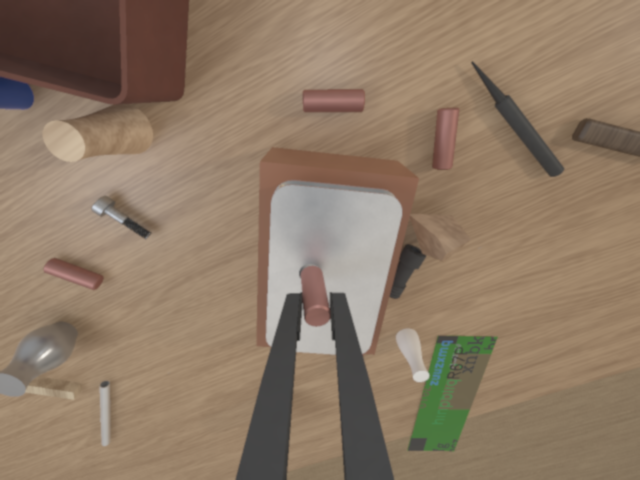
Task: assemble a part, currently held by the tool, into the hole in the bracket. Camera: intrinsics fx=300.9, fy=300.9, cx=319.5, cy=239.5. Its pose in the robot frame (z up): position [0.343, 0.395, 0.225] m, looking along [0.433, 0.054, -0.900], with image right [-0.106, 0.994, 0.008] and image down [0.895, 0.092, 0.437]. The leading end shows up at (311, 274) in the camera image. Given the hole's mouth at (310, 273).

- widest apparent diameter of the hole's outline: 23 px
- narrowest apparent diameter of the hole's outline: 19 px

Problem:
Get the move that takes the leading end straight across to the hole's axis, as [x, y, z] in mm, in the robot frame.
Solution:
[1.8, -0.9, 0.0]
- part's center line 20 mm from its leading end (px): (314, 293)
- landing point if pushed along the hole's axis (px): (311, 271)
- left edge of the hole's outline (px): (298, 273)
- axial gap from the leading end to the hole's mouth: 3.5 mm

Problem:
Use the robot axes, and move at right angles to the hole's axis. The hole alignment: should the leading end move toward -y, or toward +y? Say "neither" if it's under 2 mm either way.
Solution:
neither

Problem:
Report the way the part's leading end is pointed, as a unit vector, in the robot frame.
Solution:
[0.01, -0.09, -1.00]
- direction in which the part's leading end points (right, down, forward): [-0.10, -0.44, 0.89]
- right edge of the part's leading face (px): (321, 274)
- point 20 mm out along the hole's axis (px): (309, 292)

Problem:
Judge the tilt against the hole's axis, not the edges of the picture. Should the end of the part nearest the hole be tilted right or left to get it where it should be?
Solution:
right
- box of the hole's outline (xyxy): [298, 264, 321, 283]
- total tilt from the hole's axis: 5°
